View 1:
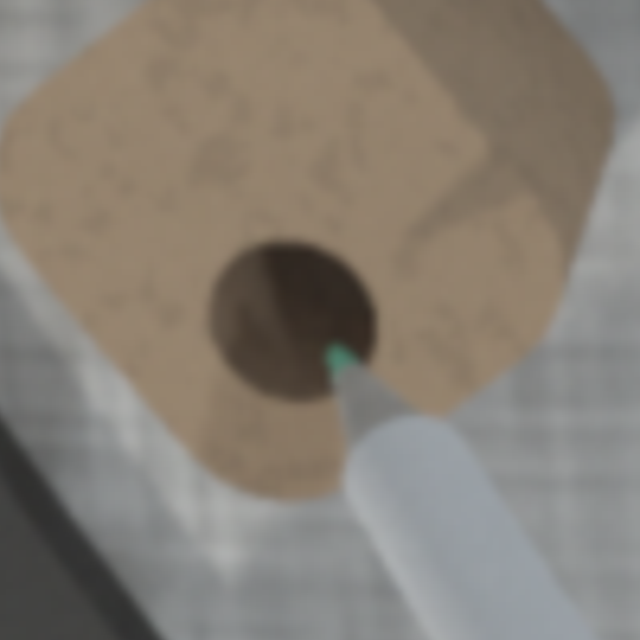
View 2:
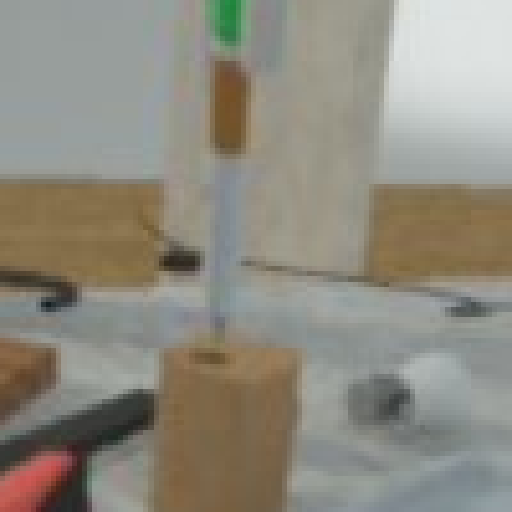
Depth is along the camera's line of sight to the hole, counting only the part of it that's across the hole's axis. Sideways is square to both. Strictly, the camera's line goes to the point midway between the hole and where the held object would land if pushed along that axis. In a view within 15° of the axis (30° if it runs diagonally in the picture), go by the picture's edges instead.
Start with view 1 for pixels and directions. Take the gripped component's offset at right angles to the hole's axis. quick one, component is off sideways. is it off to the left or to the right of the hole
to the right

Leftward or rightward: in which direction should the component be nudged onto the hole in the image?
Leftward

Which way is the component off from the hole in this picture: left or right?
right

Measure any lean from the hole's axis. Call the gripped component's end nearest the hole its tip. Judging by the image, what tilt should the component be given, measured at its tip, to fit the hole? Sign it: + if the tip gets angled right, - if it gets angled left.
32.0°

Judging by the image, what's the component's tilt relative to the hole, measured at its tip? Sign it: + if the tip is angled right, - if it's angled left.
-32.0°
